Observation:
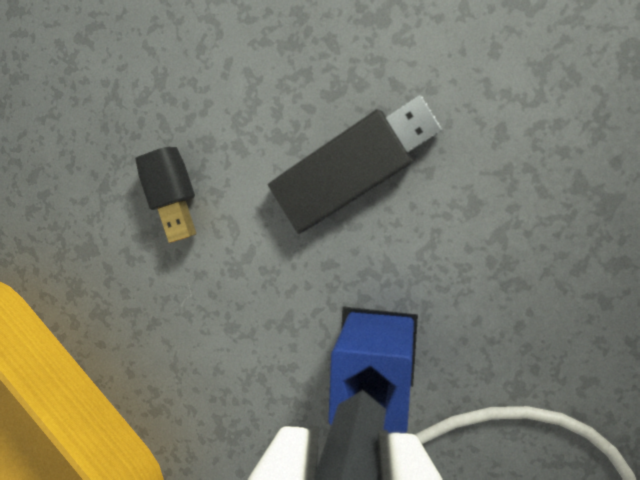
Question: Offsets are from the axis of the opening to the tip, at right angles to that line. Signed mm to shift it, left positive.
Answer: -0.7 mm

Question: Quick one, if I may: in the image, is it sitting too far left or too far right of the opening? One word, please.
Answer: left

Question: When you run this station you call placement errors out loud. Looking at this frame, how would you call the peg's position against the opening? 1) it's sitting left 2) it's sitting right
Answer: 1
